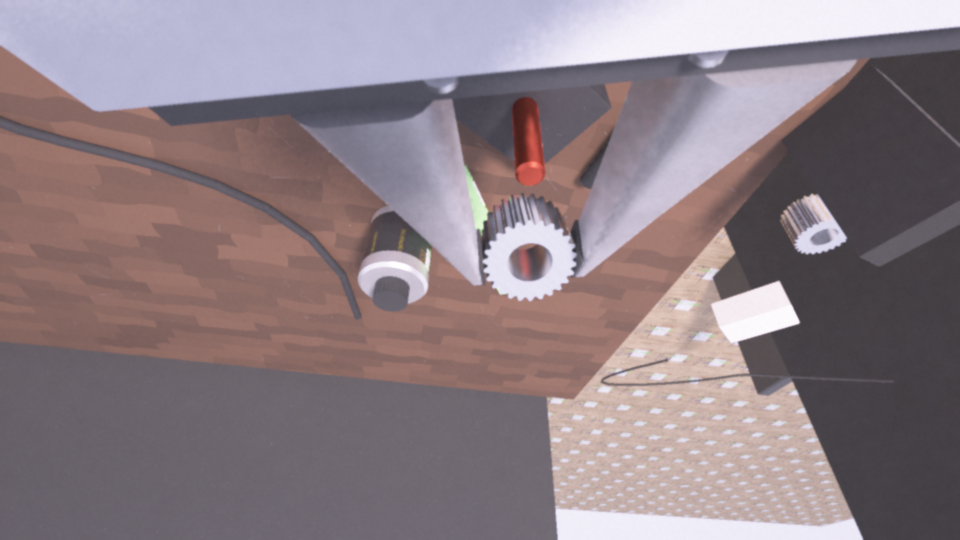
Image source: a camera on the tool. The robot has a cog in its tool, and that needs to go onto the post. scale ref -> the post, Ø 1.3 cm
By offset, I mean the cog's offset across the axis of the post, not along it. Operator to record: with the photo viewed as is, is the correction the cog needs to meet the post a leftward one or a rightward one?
Rightward
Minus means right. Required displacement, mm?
-5 mm
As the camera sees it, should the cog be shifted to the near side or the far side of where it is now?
the near side
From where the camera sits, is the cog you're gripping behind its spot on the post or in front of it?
Behind
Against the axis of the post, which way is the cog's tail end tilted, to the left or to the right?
right
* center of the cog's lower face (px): [523, 232]
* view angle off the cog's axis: 28.4°
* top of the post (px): [530, 176]
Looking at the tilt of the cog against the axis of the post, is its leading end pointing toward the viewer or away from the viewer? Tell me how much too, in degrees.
away, 17.9°
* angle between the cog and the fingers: 48.4°
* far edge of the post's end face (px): [530, 185]
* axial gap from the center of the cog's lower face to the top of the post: 28 mm
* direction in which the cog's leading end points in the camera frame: [-0.03, -0.53, 0.84]
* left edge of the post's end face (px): [518, 177]
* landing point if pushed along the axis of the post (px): [520, 186]
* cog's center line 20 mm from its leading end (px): [528, 257]
